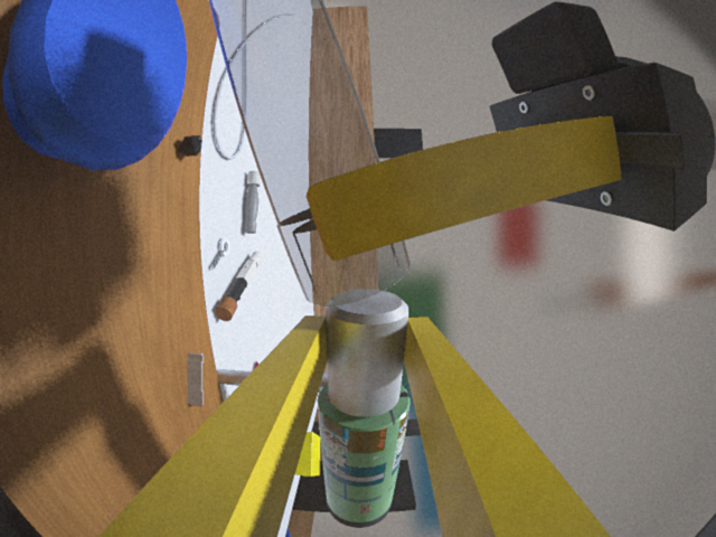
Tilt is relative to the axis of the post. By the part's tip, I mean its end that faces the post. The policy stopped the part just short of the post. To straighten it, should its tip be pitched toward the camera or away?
Its tip should be pitched toward the camera.
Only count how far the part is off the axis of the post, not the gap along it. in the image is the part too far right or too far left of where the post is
too far left
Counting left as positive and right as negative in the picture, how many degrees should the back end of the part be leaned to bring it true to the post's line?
-18°
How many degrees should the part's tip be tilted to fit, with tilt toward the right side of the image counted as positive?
-18°
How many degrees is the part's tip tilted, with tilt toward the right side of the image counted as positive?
18°
